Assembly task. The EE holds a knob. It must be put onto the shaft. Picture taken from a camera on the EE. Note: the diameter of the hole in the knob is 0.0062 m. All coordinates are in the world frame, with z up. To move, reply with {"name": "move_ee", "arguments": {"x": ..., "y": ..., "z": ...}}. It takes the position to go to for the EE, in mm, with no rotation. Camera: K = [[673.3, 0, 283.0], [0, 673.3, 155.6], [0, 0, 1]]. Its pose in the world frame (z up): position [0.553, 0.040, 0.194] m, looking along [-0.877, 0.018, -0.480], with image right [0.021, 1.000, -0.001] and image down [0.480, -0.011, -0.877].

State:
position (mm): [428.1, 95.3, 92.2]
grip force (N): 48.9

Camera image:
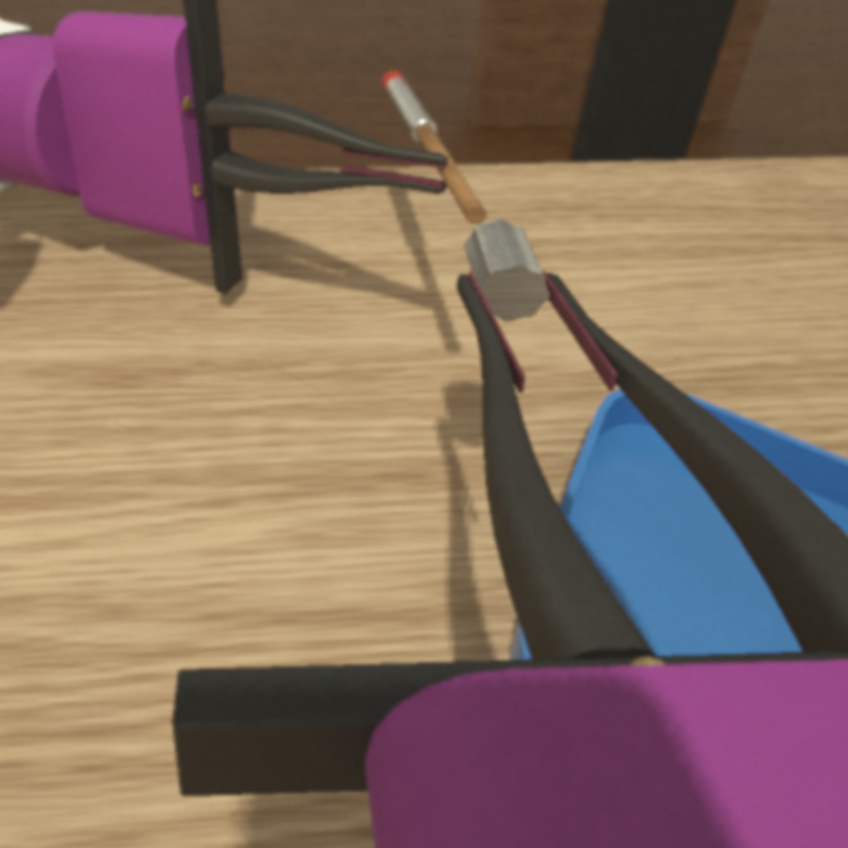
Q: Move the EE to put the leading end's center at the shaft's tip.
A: {"name": "move_ee", "arguments": {"x": 408.8, "y": 96.2, "z": 88.4}}
